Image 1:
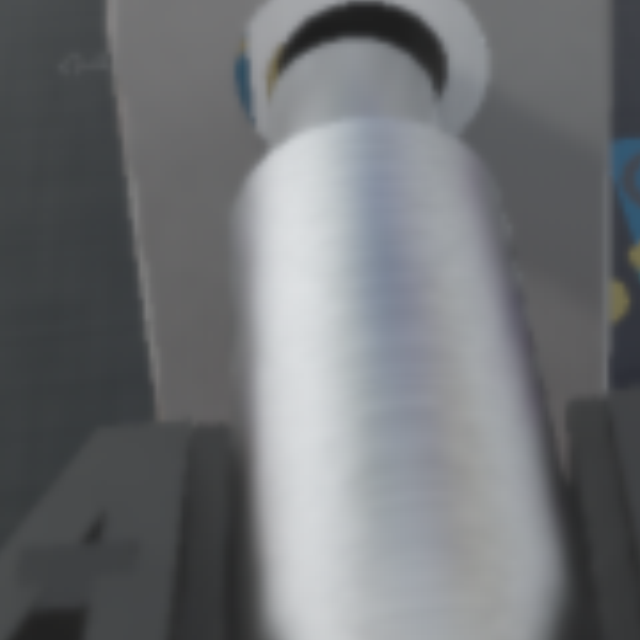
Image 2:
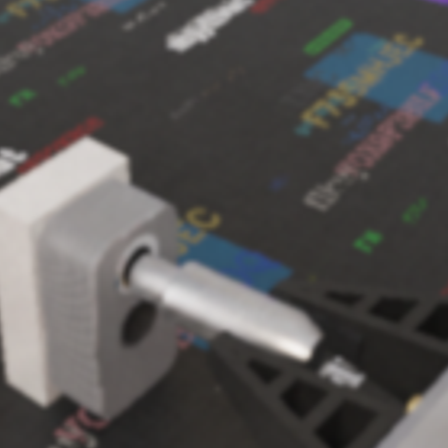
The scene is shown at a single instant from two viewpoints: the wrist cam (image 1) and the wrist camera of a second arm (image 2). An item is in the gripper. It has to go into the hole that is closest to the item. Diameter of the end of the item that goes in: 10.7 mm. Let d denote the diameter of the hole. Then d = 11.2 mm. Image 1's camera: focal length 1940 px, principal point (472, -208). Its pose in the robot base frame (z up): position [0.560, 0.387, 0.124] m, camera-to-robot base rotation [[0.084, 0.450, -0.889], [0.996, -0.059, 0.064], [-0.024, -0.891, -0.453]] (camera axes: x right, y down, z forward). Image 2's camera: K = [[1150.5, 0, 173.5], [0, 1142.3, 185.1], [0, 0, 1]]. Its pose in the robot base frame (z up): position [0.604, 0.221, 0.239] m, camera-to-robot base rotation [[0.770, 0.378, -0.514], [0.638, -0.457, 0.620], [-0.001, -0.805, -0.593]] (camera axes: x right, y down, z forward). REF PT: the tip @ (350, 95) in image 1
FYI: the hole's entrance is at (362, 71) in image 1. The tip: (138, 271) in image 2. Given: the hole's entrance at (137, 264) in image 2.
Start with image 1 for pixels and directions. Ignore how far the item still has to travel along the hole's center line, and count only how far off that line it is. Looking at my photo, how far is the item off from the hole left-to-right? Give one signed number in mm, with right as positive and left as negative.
-1 mm
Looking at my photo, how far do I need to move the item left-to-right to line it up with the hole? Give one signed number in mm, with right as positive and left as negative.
+1 mm
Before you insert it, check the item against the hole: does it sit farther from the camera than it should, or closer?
Farther
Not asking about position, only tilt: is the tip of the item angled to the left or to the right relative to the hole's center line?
left
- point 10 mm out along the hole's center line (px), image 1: (368, 167)
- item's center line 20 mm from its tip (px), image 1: (375, 300)
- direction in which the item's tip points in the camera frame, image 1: [-0.13, -0.43, 0.89]
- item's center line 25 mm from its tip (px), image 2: (218, 310)
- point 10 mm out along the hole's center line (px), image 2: (167, 281)
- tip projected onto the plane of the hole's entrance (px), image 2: (135, 269)
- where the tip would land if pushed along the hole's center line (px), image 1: (349, 86)
